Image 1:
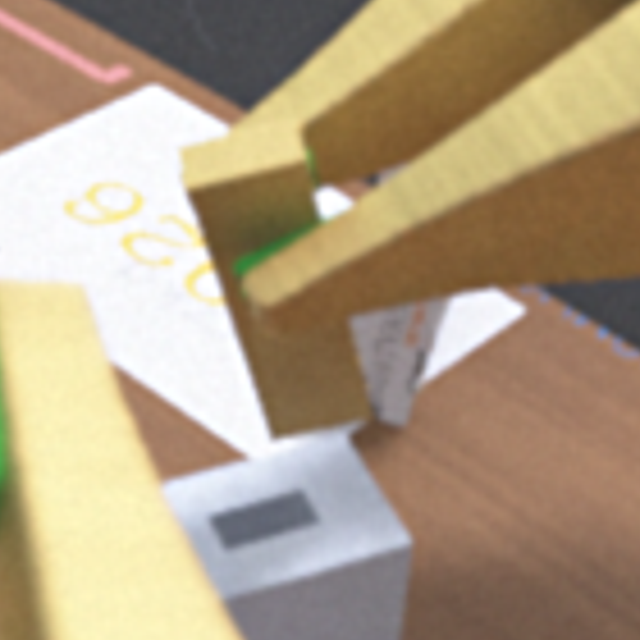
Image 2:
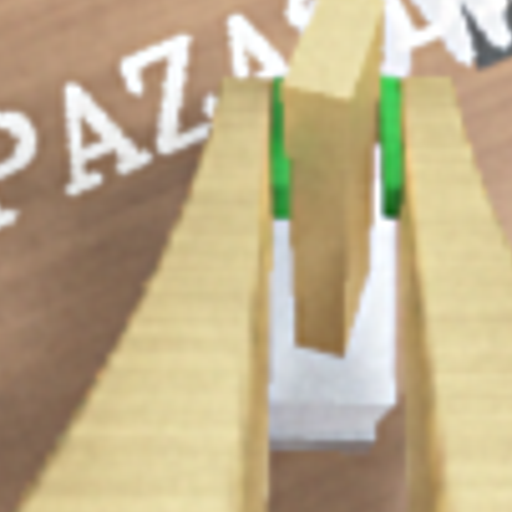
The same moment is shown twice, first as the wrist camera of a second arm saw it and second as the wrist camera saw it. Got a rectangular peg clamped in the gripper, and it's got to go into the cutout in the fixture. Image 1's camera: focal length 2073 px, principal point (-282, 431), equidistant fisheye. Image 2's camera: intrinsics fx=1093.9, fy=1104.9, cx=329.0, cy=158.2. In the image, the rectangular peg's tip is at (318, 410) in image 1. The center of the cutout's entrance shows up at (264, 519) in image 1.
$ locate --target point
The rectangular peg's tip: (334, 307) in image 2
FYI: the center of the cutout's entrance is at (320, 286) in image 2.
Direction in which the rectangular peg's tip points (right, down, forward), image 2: [0.00, 0.61, 0.79]
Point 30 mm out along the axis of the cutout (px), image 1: (272, 352)
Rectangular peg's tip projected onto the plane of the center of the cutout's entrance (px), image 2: (321, 334)

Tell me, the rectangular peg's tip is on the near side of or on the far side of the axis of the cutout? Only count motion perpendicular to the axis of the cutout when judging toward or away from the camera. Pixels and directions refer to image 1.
Far side

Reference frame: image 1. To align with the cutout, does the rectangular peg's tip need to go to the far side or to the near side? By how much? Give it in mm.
Near side, 3.5 mm

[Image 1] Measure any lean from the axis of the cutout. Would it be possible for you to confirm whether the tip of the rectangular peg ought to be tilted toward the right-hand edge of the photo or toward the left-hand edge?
It ought to be tilted toward the left-hand edge.
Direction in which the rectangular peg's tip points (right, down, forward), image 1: [0.39, 0.55, 0.74]
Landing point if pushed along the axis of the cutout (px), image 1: (311, 503)
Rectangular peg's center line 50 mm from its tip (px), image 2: (336, 47)
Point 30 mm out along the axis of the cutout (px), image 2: (343, 226)

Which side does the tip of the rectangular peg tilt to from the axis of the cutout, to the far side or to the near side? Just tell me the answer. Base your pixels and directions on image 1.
Far side

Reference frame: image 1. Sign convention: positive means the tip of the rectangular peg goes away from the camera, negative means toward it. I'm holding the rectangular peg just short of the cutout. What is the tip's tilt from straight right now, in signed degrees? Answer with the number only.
13

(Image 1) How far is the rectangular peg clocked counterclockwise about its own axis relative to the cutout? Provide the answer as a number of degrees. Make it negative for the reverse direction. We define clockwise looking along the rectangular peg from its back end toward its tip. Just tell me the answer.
-16

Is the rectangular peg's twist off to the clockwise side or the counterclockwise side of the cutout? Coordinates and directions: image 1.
clockwise

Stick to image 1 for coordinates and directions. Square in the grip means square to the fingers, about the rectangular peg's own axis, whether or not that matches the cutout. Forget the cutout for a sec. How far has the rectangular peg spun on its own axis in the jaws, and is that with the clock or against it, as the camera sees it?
16 degrees with the clock

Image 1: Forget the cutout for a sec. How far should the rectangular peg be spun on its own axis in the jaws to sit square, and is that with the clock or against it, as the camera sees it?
16 degrees against the clock
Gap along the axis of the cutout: 17.3 mm
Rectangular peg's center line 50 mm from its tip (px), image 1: (242, 159)

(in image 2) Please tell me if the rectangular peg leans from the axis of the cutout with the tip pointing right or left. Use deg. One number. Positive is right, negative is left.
6
